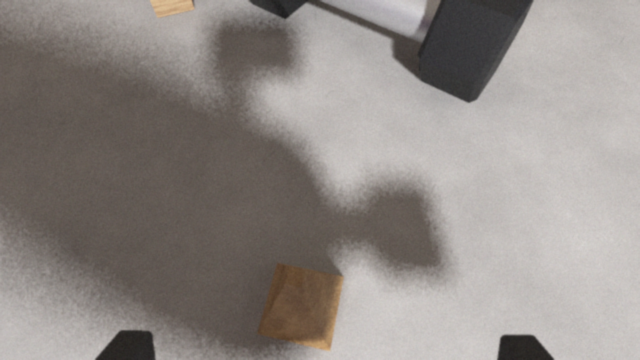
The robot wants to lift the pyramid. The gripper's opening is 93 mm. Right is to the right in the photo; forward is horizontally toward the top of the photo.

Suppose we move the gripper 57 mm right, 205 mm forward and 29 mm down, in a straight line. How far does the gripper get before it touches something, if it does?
About 129 mm

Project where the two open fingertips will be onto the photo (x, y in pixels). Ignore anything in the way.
(338, 6) and (484, 5)

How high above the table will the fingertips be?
16 mm

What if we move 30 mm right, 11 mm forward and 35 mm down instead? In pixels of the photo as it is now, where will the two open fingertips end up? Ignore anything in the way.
(281, 330) and (531, 333)
